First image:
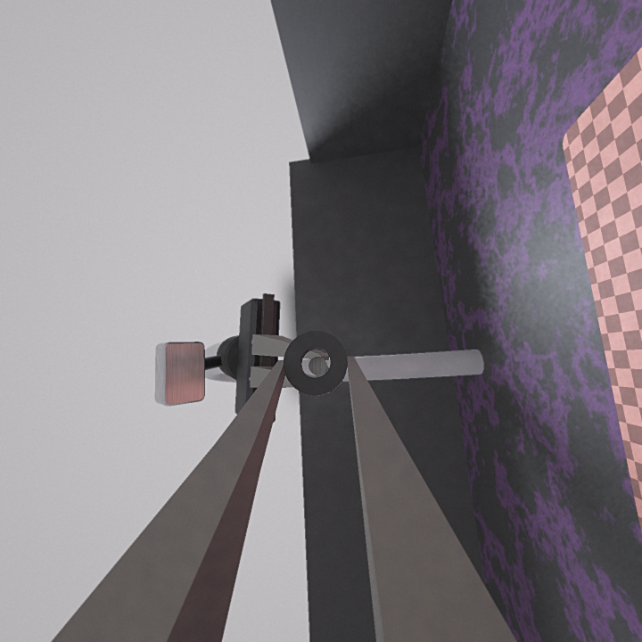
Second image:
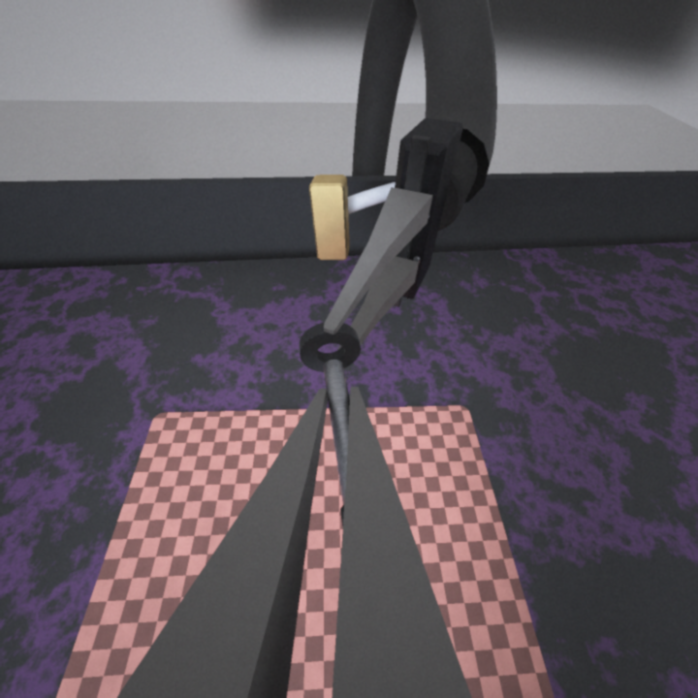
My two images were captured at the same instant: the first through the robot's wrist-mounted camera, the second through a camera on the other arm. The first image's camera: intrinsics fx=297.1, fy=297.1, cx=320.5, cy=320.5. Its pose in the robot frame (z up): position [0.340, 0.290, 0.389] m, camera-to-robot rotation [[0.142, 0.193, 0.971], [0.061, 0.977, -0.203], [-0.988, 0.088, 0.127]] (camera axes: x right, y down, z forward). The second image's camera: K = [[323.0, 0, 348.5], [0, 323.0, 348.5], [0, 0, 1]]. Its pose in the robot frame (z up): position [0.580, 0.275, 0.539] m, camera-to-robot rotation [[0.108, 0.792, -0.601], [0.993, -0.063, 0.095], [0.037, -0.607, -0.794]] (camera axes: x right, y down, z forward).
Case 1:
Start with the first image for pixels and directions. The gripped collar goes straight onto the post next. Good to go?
Yes. It's lined up and straight, so slide it straight on.
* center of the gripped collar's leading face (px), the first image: (316,363)
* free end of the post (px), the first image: (317,365)
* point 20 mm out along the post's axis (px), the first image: (314,360)
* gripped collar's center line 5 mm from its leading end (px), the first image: (315,362)
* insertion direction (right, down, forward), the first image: [0.07, 0.25, 0.97]
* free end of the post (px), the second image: (333,366)
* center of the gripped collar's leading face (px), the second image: (330,353)
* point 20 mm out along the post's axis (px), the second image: (327,336)
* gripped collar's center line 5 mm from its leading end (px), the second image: (329,345)
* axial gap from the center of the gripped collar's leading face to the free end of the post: 0.8 cm
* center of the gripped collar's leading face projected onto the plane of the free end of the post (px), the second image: (333,366)
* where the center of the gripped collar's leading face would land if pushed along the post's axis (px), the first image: (317,365)
